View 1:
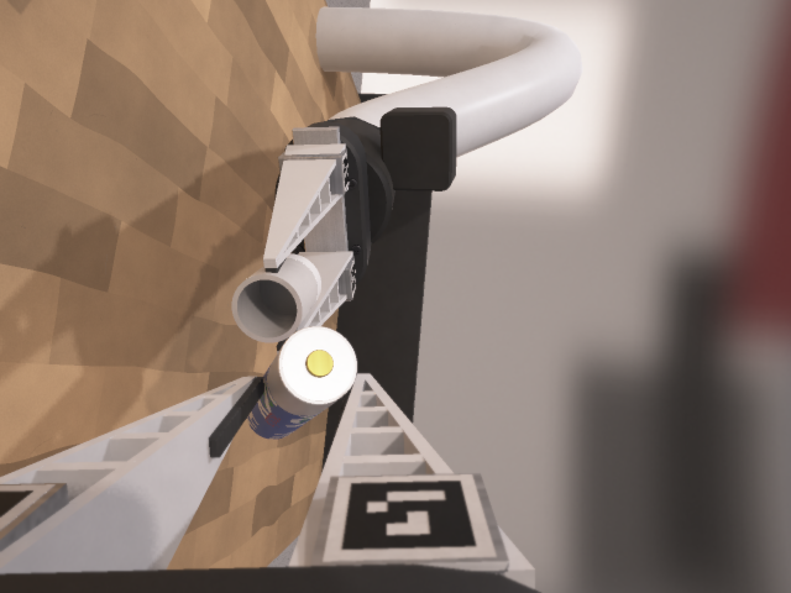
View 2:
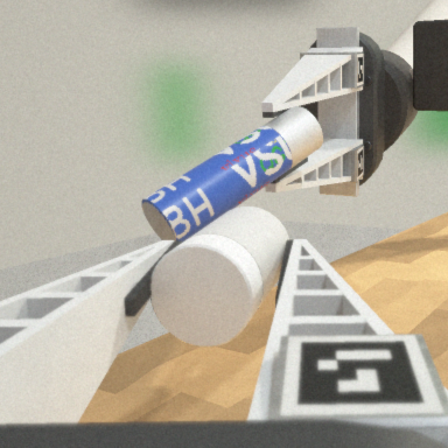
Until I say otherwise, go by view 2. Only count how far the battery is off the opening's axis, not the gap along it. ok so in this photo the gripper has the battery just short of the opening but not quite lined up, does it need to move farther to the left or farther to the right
farther to the right
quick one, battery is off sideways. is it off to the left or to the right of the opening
to the left
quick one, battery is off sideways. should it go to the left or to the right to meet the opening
to the right
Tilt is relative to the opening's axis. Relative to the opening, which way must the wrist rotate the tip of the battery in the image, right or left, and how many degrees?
Right, 34 degrees
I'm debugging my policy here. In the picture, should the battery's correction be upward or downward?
Downward
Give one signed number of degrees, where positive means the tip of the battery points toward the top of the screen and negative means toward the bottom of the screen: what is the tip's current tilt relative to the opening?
-24
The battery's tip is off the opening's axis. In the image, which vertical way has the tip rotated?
Down
